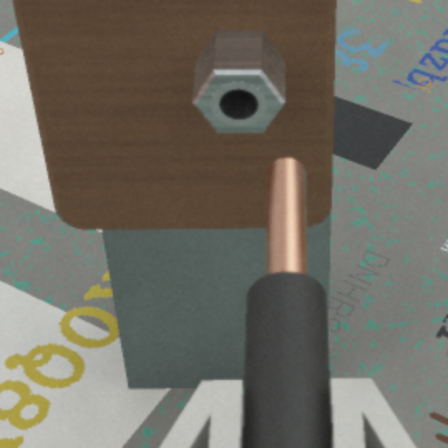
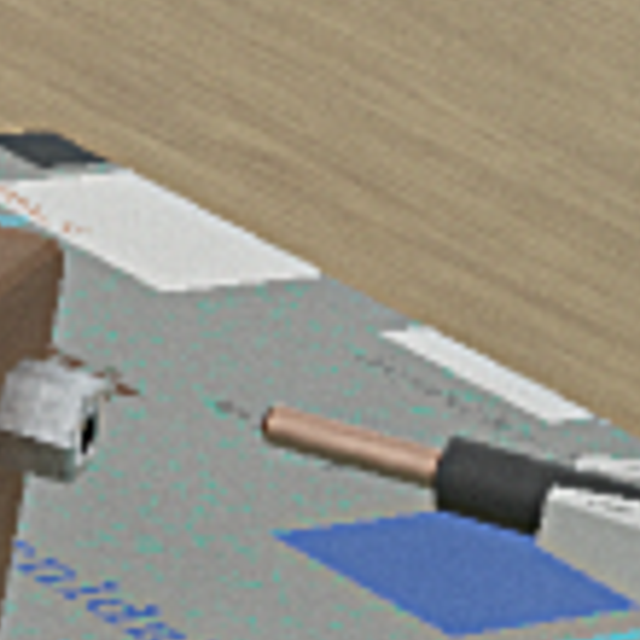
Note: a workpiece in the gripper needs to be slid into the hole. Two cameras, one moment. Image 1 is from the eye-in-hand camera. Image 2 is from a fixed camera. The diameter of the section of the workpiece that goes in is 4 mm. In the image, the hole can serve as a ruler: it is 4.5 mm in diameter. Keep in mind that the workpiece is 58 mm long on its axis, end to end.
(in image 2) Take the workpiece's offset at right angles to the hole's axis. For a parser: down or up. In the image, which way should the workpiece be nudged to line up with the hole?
down

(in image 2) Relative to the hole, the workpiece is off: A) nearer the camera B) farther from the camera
B

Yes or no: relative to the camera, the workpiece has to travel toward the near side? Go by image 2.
Yes

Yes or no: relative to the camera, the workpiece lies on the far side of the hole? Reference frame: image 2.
Yes
